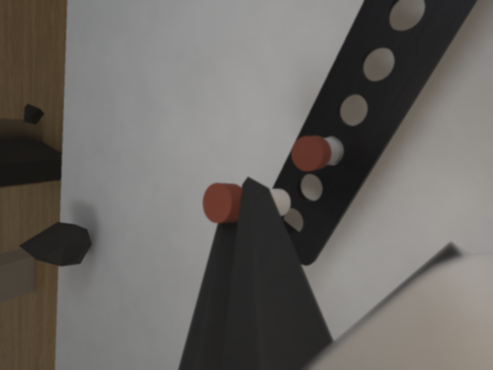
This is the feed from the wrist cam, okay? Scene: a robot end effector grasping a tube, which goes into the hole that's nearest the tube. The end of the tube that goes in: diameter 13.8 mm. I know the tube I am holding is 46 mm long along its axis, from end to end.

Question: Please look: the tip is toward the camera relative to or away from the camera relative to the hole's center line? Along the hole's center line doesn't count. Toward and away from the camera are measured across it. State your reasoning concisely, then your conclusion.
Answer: Tip at (280, 202), hole at (309, 187)
Gap along the axis ≈ 24.4 mm
Pushed straight in, it lands at (302, 195)
Its miss has a component of 8.5 px away from the camera
Scale that way ≈ 1.56 px/mm
Offset = 8.5 / 1.56 = 5.4 mm
Answer: Away
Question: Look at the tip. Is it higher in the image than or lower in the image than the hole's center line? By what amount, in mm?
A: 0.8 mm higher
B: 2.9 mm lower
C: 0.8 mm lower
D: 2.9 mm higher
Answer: B
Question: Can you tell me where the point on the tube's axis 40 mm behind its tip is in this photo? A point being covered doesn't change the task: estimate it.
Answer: (226, 202)
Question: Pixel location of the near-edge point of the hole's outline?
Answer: (321, 184)
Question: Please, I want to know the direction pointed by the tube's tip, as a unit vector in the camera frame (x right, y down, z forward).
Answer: [0.64, 0.04, 0.77]
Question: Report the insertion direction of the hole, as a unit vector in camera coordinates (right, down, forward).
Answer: [0.60, -0.12, 0.79]
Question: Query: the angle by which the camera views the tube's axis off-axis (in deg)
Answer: 34 degrees
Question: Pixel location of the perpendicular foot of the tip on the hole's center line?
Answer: (287, 194)
